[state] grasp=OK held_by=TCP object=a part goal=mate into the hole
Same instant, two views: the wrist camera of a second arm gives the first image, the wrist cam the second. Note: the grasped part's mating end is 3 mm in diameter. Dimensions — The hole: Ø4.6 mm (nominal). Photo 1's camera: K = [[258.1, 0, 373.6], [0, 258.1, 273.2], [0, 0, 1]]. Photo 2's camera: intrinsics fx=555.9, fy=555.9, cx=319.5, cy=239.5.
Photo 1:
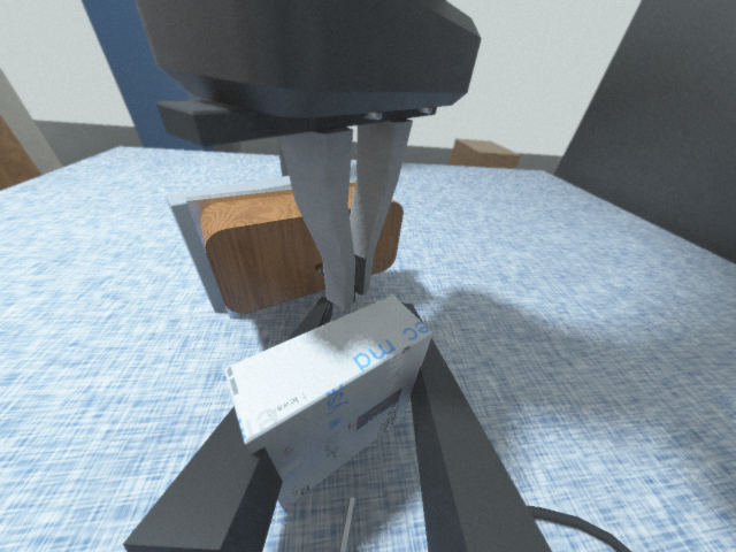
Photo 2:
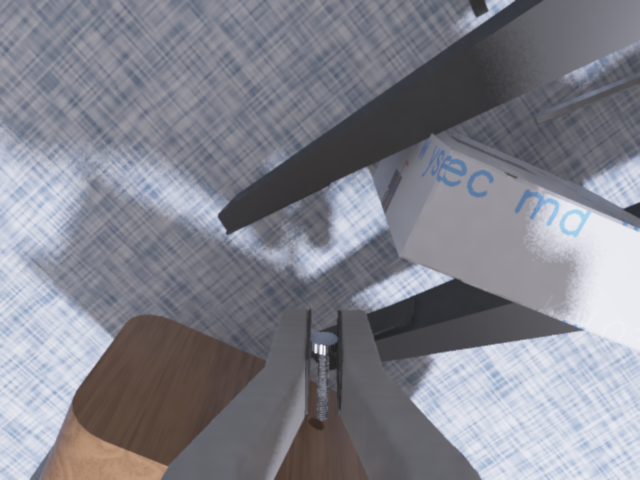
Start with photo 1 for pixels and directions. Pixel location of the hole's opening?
[319, 267]
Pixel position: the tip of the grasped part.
[319, 269]
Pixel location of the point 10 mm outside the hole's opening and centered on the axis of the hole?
[325, 277]
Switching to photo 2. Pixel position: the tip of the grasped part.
[322, 417]
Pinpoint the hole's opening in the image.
[316, 422]
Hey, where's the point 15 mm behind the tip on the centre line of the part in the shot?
[323, 368]
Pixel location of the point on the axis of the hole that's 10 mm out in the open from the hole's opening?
[333, 393]
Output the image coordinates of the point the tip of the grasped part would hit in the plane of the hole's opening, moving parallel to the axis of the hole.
[319, 422]
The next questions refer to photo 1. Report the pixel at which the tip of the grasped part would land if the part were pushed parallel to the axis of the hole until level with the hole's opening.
[318, 268]
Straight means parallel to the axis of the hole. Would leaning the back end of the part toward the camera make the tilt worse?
No
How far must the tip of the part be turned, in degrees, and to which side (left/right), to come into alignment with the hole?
23 degrees, right
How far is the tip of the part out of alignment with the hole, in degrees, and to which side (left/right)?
23 degrees, left
